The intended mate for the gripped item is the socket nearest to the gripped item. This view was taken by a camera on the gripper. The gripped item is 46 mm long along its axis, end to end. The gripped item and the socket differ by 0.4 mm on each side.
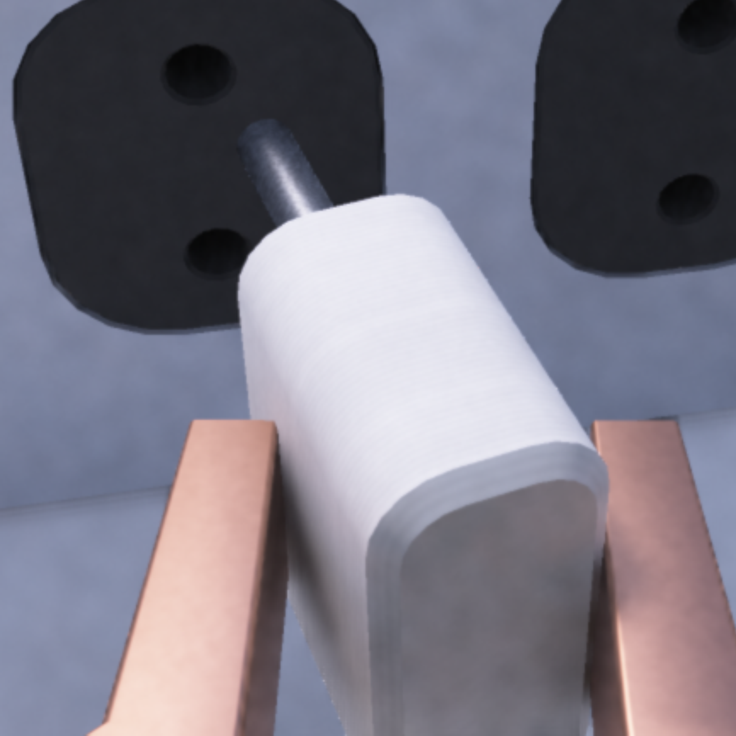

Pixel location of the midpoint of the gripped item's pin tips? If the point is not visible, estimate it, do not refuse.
x=270, y=235
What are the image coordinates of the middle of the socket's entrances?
x=209, y=168
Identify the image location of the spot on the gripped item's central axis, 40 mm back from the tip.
x=458, y=596
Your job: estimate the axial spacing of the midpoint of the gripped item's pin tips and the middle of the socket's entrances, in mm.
8.6 mm
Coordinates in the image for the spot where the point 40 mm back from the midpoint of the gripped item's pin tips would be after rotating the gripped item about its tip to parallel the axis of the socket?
x=339, y=632
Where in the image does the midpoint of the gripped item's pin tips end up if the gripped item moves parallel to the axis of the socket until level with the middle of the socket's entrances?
x=259, y=170
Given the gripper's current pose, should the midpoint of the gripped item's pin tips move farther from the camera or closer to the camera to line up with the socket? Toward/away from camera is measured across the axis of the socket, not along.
closer
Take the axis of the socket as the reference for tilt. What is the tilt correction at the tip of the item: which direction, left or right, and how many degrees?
Right, 11°
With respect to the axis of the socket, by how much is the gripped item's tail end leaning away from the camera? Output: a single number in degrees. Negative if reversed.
-1
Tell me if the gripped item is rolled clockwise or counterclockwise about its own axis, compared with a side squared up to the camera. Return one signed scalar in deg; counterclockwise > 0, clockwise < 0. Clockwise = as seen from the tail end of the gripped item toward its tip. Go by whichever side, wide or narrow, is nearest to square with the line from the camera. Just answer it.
-17
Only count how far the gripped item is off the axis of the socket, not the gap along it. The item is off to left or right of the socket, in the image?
Right
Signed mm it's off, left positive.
-4.1 mm
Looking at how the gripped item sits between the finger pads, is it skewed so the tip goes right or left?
left
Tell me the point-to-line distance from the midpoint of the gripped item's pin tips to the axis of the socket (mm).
4.2 mm
